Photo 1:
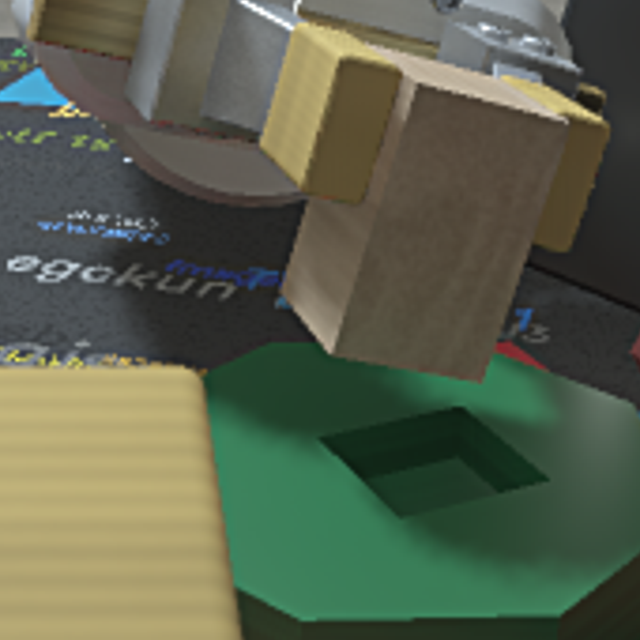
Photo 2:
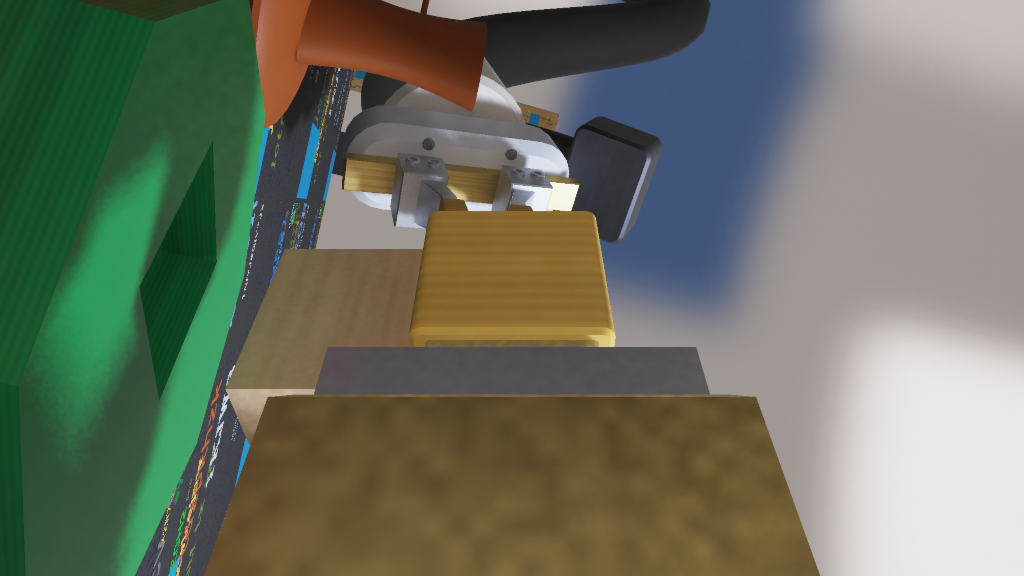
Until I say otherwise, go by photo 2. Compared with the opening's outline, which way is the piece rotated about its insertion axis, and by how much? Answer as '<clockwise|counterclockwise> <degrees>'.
clockwise 9
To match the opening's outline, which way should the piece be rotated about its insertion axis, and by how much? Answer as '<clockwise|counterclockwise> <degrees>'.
counterclockwise 9
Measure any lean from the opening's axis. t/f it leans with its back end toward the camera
true
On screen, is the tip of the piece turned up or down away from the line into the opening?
down
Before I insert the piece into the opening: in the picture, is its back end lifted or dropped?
Lifted
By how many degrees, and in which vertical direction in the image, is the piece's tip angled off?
11° down
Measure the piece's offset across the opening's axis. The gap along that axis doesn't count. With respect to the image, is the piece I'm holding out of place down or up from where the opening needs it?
down
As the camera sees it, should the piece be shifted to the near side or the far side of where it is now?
the far side
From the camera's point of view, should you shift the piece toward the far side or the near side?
The far side
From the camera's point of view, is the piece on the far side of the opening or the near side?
The near side
